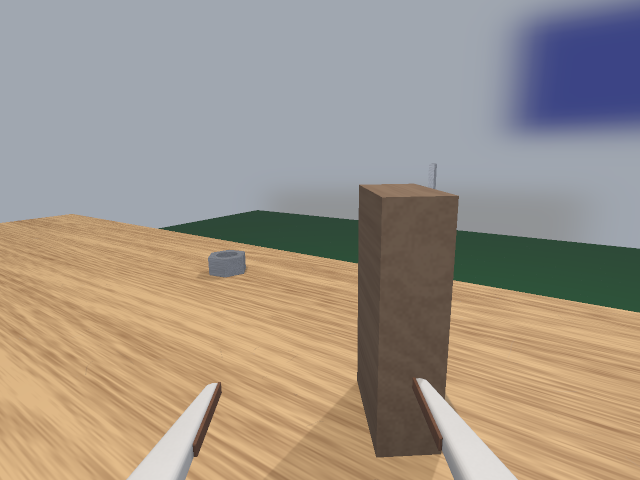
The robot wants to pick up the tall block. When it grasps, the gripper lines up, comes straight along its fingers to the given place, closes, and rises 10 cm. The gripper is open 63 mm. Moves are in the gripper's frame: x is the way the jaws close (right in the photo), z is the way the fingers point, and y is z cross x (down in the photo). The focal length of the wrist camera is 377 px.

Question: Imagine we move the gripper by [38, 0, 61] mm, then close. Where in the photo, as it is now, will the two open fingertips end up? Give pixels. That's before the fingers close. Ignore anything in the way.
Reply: [329, 309] and [457, 307]

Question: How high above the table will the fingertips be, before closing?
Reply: 58 mm

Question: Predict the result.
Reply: It's held firmly, and lifts cleanly.
